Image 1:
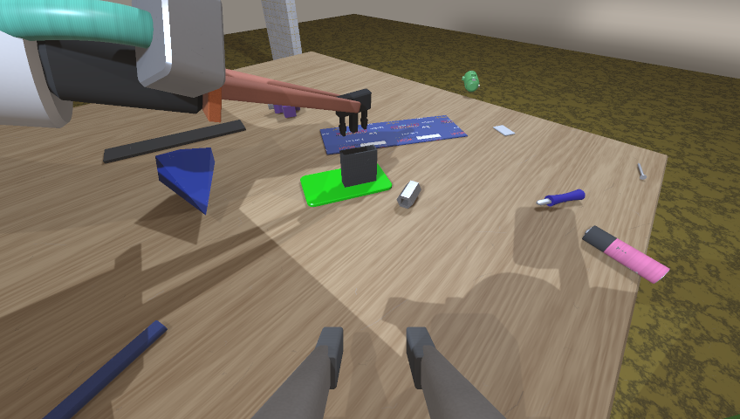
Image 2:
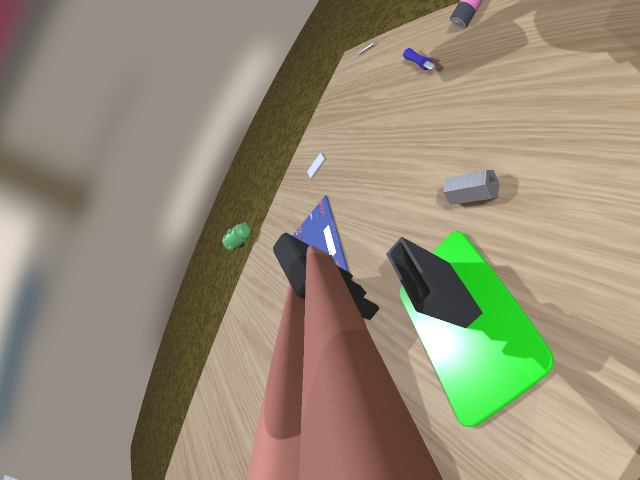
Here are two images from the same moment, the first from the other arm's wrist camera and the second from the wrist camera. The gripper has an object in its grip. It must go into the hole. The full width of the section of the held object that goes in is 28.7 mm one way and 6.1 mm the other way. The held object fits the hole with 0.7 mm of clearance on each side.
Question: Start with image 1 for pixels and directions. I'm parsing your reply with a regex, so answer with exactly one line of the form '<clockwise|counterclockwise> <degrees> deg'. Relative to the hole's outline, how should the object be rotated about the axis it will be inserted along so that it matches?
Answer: clockwise 13 deg
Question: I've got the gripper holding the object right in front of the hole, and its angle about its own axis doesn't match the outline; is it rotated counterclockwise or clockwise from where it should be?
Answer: It's rotated 13° counterclockwise from where it should be.
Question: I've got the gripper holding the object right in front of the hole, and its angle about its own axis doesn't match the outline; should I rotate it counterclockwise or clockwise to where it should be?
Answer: Rotate it 13° clockwise.
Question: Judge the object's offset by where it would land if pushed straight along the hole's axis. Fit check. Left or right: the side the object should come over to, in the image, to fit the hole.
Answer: Right
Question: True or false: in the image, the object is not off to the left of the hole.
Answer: False
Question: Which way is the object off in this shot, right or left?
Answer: It's off to the left.
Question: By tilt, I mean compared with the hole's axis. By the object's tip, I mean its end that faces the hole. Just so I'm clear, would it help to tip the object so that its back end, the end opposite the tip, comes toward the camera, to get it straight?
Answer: No
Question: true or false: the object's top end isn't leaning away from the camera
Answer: true
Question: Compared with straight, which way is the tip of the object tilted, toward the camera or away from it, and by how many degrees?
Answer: Away from the camera, 6°
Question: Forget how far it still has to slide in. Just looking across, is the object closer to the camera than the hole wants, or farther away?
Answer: farther away
